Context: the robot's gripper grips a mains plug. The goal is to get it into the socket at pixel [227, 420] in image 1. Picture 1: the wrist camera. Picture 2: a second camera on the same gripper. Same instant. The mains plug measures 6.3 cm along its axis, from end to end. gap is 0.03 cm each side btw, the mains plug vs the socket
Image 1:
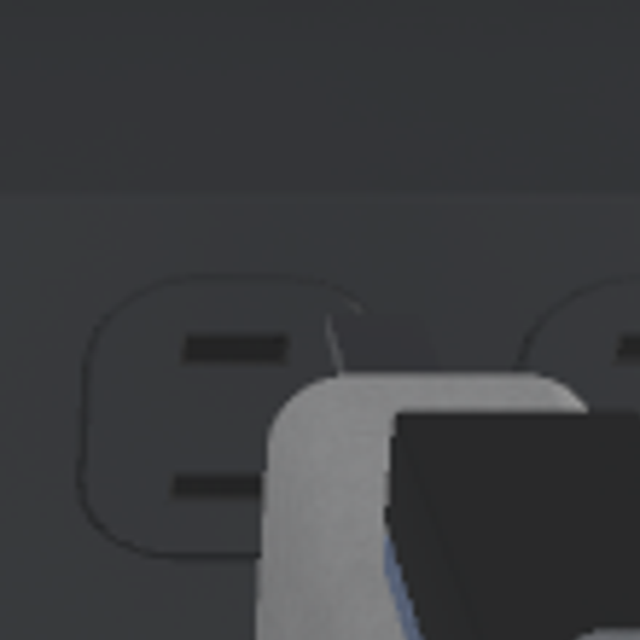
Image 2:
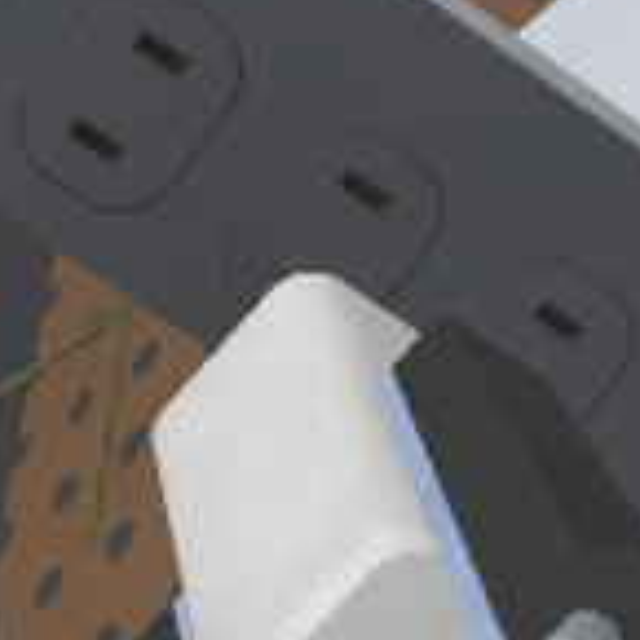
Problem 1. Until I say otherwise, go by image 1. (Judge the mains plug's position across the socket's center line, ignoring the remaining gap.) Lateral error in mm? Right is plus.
10 mm
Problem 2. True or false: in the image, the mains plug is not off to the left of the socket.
True
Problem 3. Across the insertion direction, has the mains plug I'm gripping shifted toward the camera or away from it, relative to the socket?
It has shifted toward the camera.
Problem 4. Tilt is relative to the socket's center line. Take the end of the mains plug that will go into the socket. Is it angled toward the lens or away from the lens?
Away from the lens
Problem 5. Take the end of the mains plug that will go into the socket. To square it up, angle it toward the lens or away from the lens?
Toward the lens
